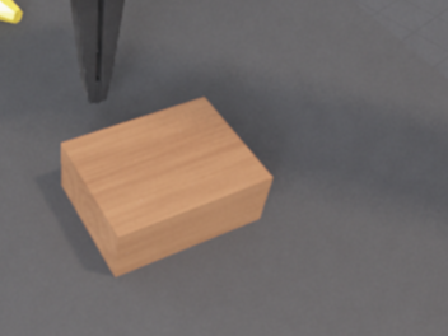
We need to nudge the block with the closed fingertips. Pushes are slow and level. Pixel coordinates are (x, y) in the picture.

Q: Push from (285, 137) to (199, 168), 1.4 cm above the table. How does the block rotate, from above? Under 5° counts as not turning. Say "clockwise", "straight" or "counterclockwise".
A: straight
